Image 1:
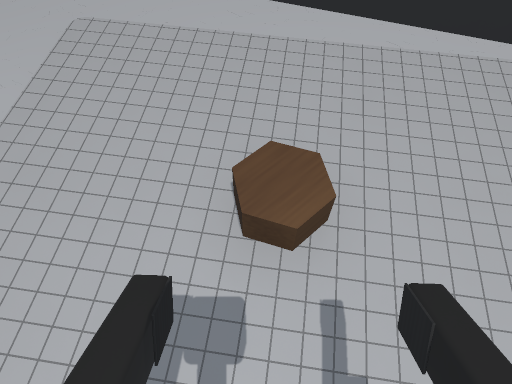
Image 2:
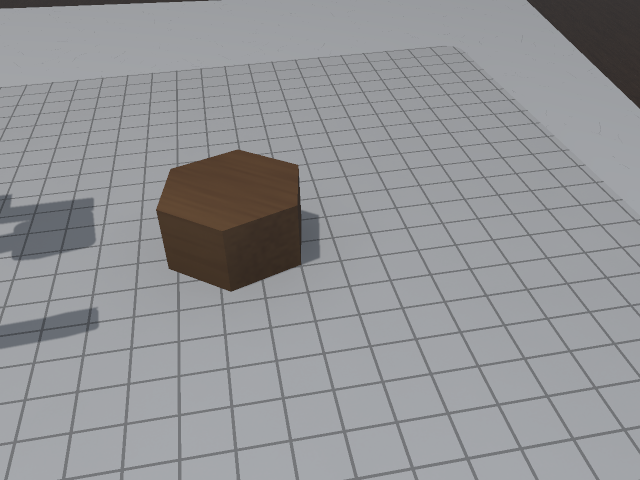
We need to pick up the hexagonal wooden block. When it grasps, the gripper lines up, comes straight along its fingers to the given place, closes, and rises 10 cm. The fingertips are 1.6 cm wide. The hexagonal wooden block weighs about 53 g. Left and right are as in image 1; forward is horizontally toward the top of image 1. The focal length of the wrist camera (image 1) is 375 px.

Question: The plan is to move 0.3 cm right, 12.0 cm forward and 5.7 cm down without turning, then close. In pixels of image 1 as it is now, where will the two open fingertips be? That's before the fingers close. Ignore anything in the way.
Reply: [218, 132] and [334, 135]

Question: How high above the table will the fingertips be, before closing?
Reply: 4.6 cm

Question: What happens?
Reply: The fingers miss it, and close on air.

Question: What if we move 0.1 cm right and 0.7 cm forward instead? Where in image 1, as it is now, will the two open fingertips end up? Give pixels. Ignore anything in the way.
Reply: [179, 277] and [400, 284]

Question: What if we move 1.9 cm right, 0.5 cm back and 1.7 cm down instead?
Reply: [235, 329] and [442, 335]

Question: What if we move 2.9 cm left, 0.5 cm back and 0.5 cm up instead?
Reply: [70, 308] and [311, 316]

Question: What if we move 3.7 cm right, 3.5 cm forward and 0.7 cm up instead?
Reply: [287, 192] and [492, 198]

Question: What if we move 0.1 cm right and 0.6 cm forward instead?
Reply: [178, 280] and [399, 287]

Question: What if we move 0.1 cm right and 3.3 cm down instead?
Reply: [189, 324] and [373, 330]

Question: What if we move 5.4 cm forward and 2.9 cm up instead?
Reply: [177, 106] and [396, 112]

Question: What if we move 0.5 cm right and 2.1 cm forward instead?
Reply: [193, 238] and [401, 244]
